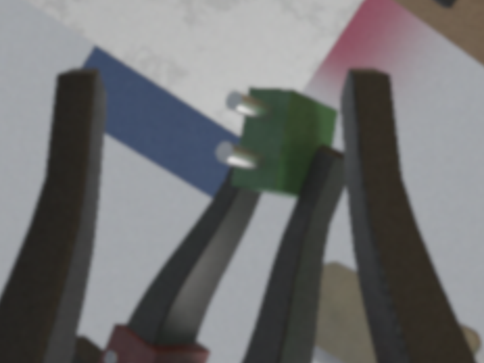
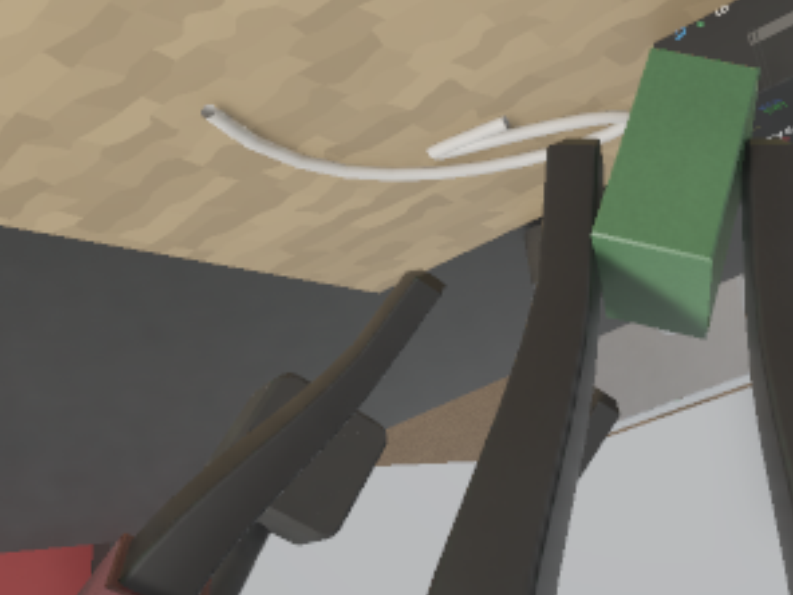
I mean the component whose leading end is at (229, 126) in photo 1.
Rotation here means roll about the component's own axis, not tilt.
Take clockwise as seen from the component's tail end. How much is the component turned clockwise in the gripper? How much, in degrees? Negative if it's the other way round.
14
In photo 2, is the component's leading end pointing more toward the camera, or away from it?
away
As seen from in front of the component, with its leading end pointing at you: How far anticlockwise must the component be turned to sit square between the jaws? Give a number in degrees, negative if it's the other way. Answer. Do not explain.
-14
